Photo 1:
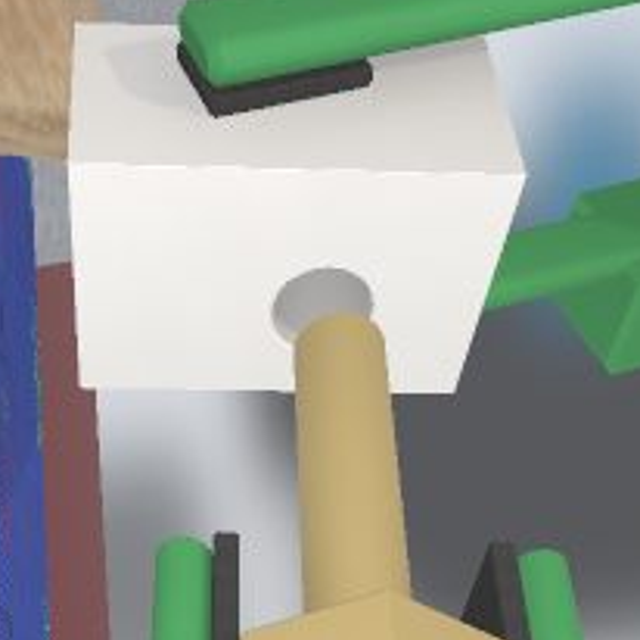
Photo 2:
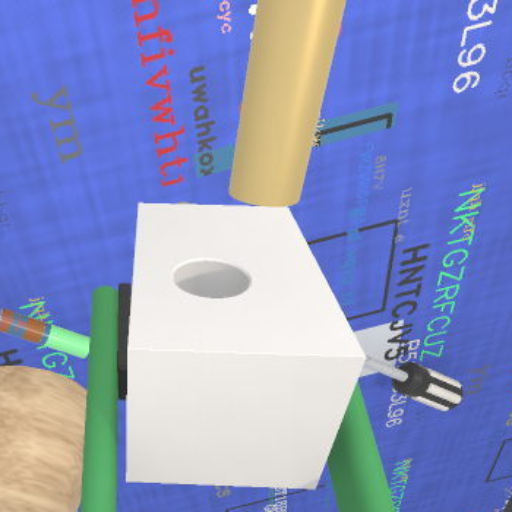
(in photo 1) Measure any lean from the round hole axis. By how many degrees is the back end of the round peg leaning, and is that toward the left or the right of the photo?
3°, toward the left.

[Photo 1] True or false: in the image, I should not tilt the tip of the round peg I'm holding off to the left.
False

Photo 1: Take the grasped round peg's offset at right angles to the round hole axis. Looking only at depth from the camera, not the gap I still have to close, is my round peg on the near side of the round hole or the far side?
It's on the near side.

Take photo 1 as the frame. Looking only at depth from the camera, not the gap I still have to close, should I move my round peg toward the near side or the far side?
Toward the far side.

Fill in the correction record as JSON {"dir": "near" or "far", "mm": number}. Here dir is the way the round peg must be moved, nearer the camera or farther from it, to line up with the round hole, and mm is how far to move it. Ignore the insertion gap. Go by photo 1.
{"dir": "far", "mm": 4.7}

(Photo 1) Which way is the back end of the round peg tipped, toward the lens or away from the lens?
Toward the lens

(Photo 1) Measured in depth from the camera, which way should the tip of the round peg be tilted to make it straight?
Toward the camera

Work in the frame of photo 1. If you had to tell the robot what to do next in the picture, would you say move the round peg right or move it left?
I'd say move it left.

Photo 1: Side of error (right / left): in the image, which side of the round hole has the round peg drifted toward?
Right
